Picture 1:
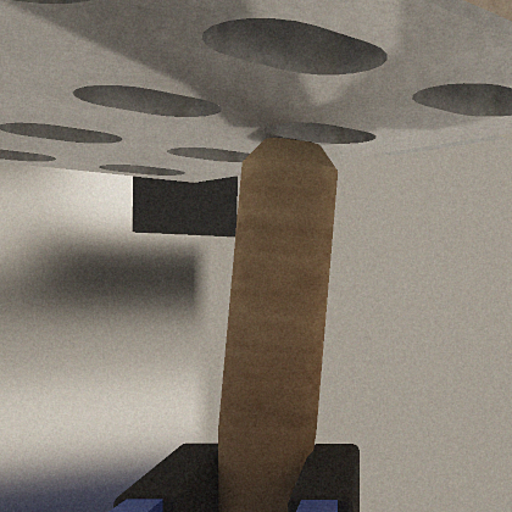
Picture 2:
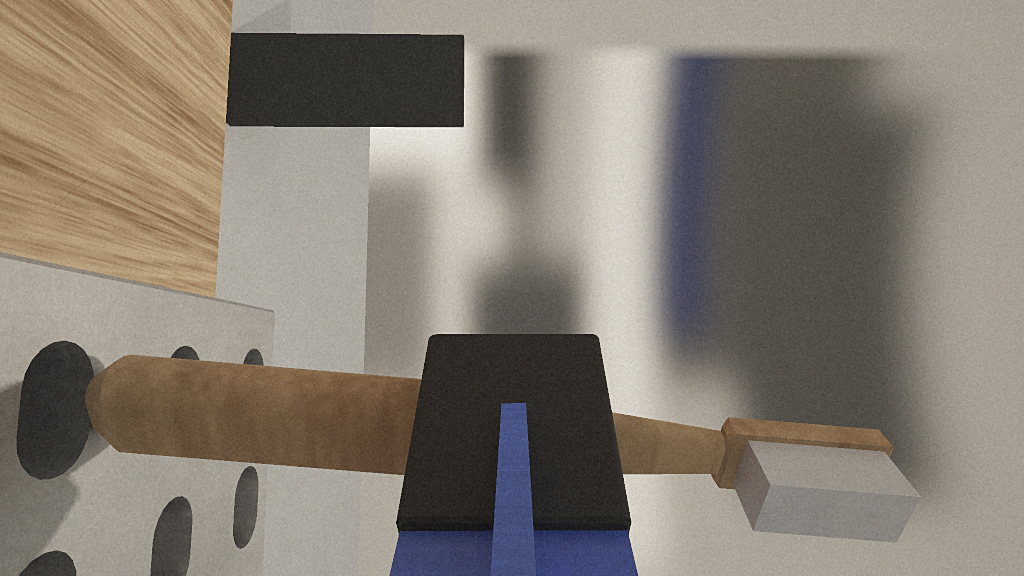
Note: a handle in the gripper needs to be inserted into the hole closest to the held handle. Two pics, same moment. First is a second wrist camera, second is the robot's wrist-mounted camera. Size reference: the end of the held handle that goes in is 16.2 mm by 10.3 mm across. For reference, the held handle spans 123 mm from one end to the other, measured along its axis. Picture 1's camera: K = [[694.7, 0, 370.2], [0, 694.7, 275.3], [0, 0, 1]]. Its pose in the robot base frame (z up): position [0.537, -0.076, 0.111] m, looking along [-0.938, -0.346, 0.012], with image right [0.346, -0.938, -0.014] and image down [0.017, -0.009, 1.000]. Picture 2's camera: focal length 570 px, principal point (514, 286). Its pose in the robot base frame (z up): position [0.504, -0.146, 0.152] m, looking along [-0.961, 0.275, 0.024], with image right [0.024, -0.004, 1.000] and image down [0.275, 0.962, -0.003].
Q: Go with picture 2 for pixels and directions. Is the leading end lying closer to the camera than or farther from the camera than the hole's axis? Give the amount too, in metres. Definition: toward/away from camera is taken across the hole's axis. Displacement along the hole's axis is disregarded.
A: 0.0081 m farther
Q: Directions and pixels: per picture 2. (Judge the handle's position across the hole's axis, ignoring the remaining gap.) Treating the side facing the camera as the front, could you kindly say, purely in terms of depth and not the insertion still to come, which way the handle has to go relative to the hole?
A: Toward the front
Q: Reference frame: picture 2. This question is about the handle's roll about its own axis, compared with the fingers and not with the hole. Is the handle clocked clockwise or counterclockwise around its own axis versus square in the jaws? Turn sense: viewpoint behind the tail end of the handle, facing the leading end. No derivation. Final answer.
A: Clockwise
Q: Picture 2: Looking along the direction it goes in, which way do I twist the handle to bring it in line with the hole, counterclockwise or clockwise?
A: Twist it 33° clockwise.
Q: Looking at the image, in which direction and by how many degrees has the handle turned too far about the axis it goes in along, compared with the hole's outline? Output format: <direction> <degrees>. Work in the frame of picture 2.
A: counterclockwise 33
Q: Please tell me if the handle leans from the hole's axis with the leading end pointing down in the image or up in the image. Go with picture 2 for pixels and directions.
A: Up
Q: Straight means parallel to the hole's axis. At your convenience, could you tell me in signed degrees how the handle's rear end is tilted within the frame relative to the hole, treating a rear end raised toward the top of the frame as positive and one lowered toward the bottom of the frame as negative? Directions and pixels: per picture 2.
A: -5°
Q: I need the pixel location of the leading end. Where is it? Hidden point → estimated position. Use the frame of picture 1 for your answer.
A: (292, 143)
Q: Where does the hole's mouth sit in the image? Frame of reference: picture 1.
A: (321, 133)
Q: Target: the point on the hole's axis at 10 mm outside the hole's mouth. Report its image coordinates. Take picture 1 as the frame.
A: (320, 196)
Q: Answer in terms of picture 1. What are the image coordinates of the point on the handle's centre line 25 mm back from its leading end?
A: (279, 291)
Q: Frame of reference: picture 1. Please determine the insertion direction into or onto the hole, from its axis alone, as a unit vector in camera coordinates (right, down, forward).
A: [0.01, -1.00, -0.01]
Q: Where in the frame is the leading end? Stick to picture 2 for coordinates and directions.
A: (102, 401)
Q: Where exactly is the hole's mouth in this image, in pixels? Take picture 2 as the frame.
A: (58, 408)
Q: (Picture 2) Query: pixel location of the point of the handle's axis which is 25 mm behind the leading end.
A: (263, 414)
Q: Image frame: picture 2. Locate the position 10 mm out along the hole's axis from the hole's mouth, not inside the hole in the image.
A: (130, 408)
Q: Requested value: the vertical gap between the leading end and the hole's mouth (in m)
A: 0.0006
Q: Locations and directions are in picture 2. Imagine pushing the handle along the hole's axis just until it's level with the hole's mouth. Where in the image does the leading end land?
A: (98, 401)
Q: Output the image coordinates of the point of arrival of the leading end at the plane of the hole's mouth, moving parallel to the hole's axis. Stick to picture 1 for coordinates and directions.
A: (292, 140)
